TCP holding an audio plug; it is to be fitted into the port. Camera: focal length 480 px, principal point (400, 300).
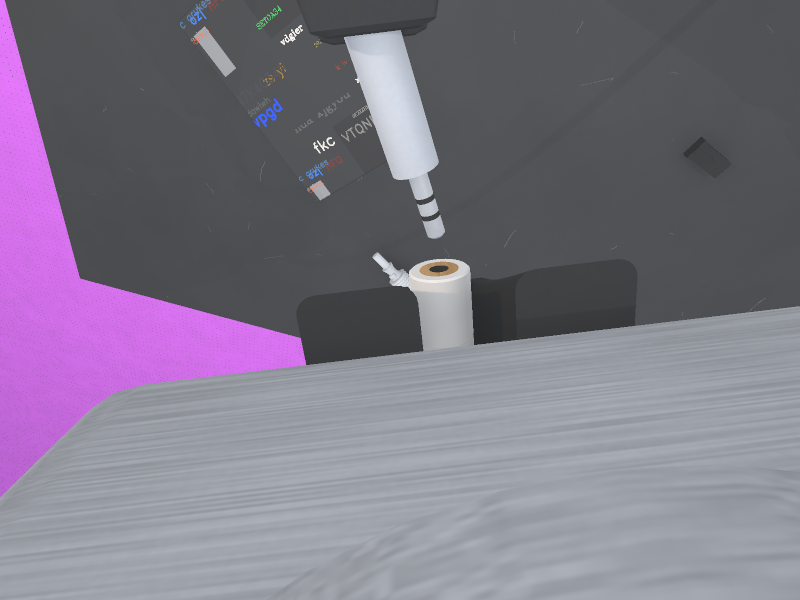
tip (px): (437, 235)
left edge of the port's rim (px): (429, 269)
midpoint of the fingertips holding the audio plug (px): (373, 36)
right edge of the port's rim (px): (448, 268)
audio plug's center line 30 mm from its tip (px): (385, 76)
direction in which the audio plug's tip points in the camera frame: [0.32, 0.78, 0.54]
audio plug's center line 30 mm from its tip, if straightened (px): (423, 64)
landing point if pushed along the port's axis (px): (440, 272)
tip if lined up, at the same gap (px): (436, 232)
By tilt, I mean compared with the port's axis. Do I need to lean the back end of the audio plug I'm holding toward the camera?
No.
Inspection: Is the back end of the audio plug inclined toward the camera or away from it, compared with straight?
The back end is inclined 10° toward the camera.
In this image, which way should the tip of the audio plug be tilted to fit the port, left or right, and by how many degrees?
Left, 12 degrees
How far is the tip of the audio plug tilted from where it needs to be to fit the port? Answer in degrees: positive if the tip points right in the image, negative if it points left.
+12°
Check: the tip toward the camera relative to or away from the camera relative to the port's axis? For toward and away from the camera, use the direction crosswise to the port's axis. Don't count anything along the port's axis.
toward
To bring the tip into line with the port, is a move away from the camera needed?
yes
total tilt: 15°
